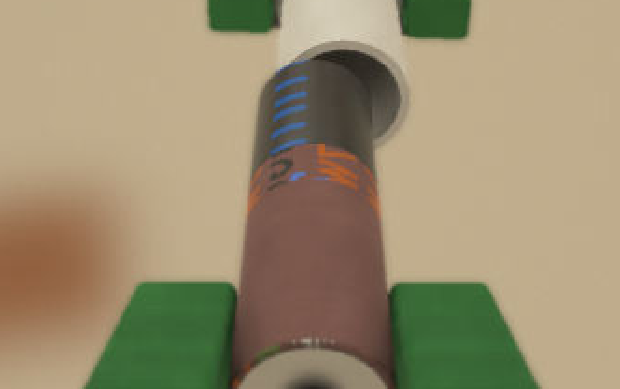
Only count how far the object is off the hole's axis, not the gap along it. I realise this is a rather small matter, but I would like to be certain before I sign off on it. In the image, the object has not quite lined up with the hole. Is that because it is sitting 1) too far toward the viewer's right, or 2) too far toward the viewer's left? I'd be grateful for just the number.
2
